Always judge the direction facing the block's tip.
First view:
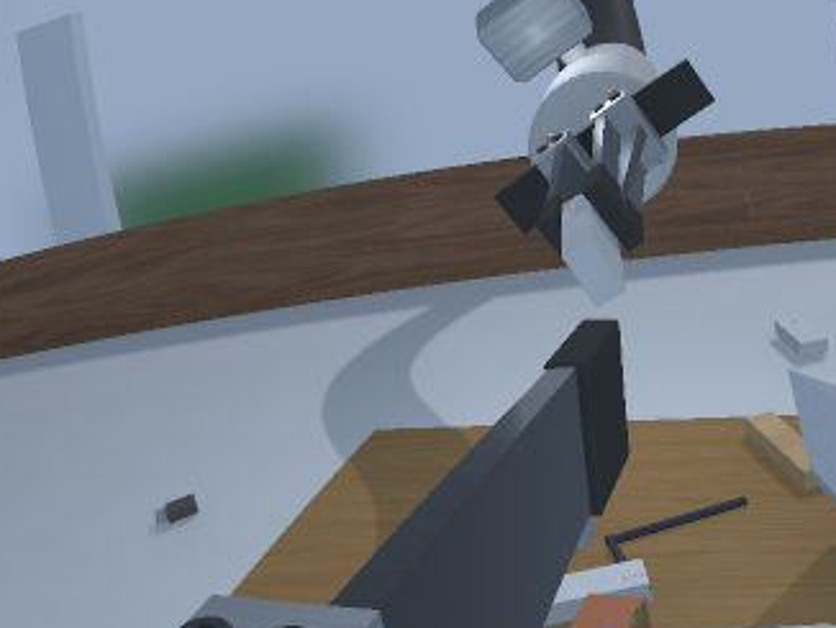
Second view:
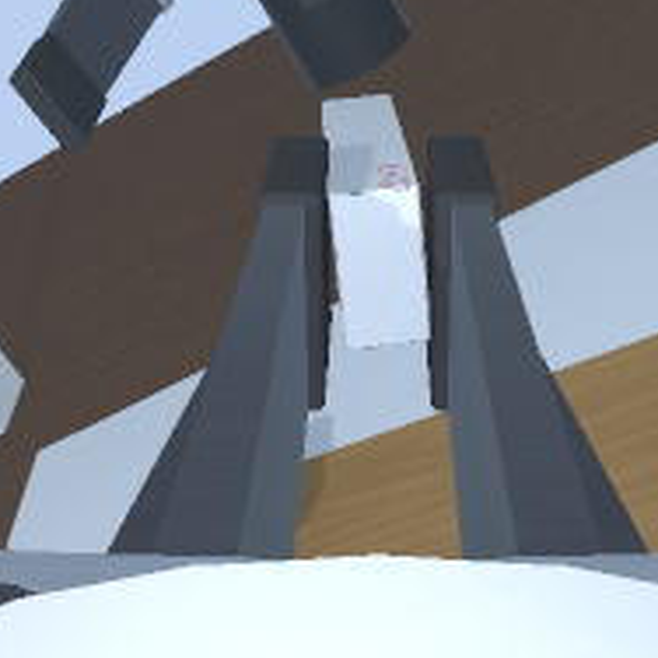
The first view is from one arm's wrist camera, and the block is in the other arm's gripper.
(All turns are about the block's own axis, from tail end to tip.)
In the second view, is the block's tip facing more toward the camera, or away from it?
away

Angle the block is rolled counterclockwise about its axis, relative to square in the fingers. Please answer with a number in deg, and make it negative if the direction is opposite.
-5

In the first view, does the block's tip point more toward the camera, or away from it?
toward
